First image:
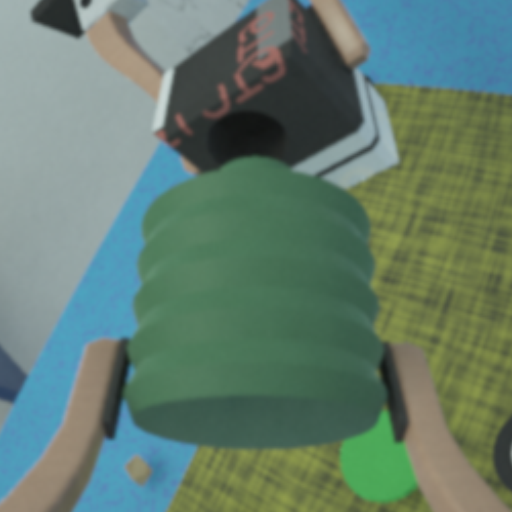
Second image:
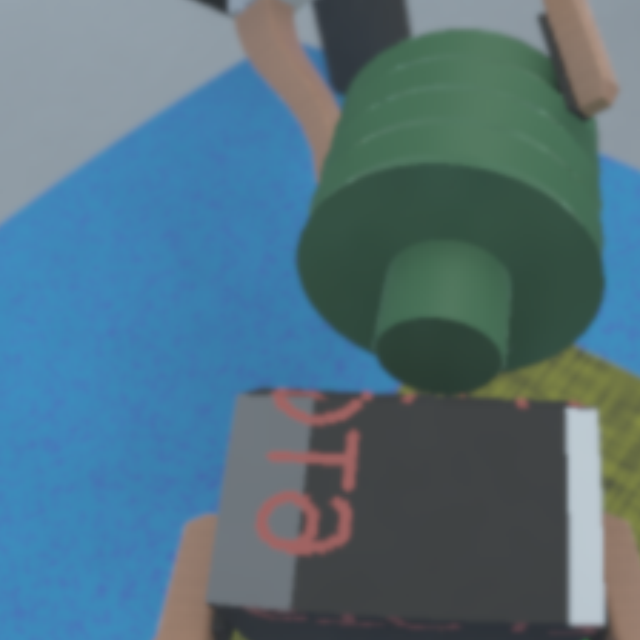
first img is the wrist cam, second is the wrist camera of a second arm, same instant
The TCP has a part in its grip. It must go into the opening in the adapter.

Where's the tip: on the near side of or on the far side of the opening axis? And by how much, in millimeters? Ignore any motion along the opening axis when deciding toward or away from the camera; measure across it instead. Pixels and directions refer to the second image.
1 mm to the far side

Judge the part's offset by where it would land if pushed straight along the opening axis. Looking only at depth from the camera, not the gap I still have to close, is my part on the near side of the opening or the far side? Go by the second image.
It's on the far side.

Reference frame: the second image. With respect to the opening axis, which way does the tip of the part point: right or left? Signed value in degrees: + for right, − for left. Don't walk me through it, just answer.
-5

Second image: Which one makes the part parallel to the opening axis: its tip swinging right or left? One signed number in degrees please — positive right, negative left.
5

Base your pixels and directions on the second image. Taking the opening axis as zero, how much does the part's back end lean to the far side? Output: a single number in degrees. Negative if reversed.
7

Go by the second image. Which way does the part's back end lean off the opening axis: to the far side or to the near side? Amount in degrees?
7 degrees to the far side

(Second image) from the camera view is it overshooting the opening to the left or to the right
to the left

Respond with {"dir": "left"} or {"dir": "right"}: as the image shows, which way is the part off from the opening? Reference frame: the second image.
{"dir": "left"}
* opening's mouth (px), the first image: (247, 142)
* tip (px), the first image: (255, 183)
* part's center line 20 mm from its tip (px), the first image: (255, 279)
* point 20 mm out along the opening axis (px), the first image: (245, 218)
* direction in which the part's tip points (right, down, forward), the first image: [0.03, -0.86, 0.51]
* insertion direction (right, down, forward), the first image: [0.04, -0.78, 0.62]
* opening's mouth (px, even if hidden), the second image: (447, 441)
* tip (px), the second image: (438, 358)
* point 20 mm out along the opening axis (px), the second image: (451, 294)
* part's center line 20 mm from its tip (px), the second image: (454, 240)
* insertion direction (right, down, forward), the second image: [-0.07, 0.88, -0.47]
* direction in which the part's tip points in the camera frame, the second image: [-0.15, 0.81, -0.56]
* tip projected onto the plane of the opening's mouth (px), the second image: (434, 445)
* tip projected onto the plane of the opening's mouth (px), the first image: (256, 142)

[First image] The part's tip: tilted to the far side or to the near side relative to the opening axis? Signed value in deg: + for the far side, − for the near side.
-8

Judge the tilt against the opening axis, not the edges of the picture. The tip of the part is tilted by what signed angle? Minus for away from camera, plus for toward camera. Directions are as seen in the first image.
+8°
